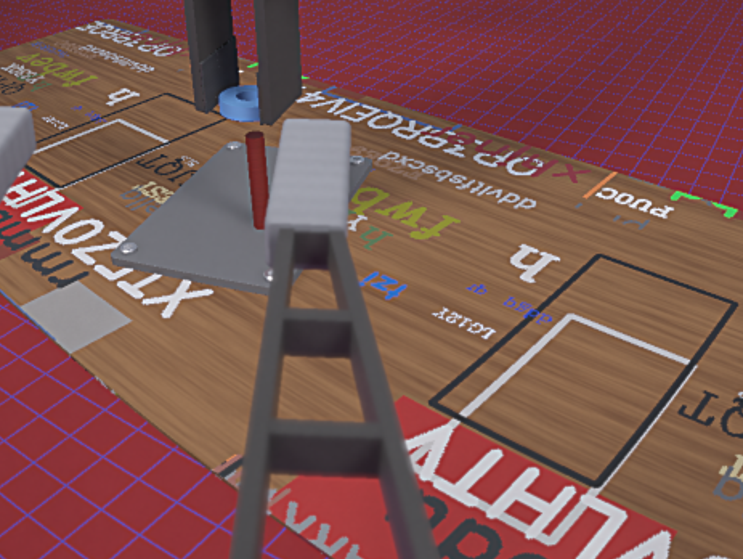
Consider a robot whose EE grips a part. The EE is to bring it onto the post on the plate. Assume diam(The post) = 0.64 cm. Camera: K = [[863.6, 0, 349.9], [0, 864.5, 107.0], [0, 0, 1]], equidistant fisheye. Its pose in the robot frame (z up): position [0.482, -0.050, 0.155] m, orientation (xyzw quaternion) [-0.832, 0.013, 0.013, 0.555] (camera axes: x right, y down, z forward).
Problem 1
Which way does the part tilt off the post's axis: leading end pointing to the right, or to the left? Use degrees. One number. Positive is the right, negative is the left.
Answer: -3.5

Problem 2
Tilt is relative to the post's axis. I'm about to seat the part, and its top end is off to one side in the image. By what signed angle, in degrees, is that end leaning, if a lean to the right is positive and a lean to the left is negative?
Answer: 3.5°

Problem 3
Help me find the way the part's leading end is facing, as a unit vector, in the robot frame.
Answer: [-0.06, 0.00, -1.00]

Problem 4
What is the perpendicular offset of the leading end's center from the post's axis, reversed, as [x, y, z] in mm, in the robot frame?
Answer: [0.8, 2.1, 0.0]

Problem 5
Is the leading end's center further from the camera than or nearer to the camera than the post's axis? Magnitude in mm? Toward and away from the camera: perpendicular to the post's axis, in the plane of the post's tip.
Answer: nearer, 2 mm

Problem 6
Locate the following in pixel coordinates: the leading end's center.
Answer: [249, 110]

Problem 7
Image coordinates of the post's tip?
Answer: [254, 134]

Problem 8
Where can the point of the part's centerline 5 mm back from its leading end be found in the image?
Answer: [248, 96]

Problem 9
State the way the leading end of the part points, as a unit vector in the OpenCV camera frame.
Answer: [-0.03, 0.92, 0.38]

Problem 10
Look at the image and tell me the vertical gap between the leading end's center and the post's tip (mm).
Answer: 10 mm

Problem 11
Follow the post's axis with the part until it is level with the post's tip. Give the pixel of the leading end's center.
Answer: [251, 137]
